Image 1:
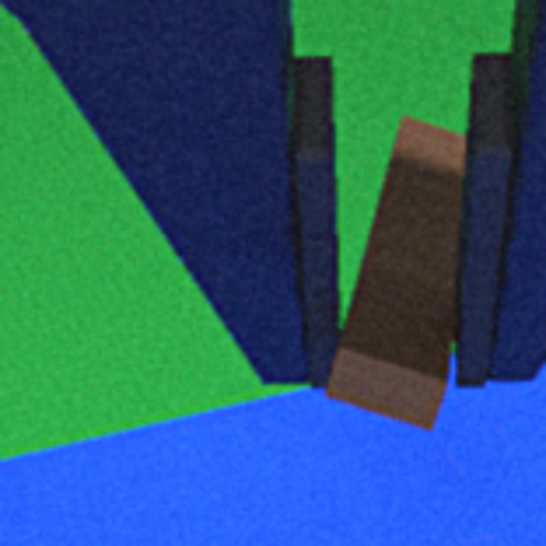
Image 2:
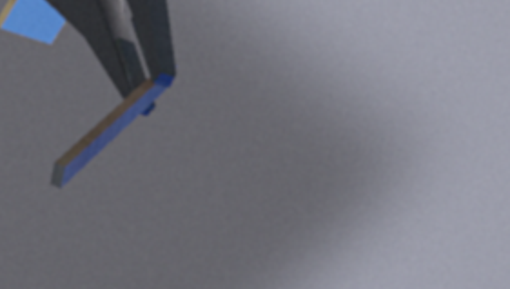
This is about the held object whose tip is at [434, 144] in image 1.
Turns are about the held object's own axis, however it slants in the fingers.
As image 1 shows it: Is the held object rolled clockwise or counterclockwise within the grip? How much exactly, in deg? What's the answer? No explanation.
Clockwise, 18°
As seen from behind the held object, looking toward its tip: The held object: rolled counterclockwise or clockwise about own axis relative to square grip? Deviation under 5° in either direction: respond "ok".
Clockwise
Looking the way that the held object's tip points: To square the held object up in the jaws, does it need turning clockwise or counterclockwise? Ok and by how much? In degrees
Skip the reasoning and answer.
Counterclockwise, 18°
